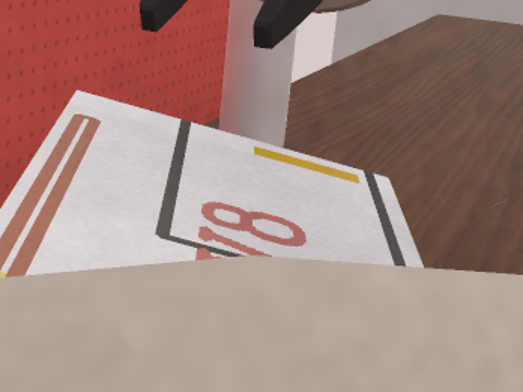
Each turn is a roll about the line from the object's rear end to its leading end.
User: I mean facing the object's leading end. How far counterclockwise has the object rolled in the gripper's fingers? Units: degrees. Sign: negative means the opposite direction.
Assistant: 17.0

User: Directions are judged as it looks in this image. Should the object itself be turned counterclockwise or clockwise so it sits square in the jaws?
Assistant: counterclockwise

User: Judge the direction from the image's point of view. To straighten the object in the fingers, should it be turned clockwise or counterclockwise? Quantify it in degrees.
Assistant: counterclockwise, 17.0°

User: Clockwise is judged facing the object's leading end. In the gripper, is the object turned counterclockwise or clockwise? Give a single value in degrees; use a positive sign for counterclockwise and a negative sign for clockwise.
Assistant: 17.0
